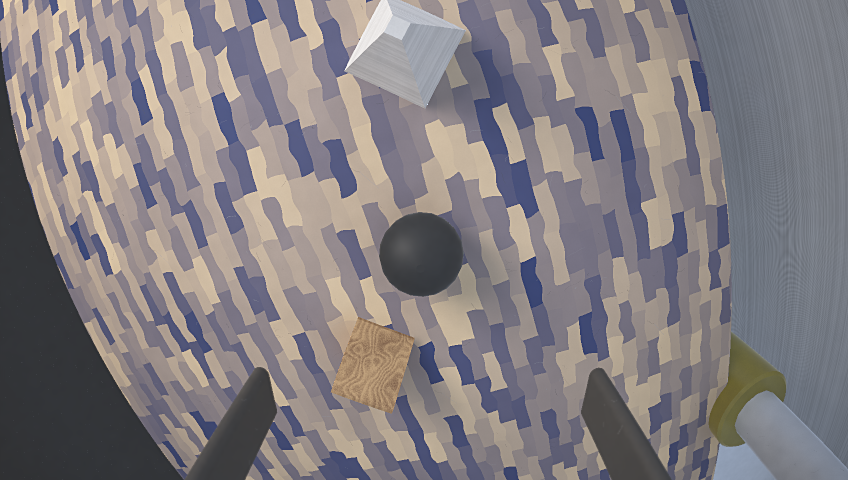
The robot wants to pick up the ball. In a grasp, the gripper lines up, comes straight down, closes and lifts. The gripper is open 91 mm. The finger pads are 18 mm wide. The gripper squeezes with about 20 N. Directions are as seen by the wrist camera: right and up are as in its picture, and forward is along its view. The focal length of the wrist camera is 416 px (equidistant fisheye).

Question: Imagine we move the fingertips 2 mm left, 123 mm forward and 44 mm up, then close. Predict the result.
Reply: It's held firmly, and lifts cleanly.
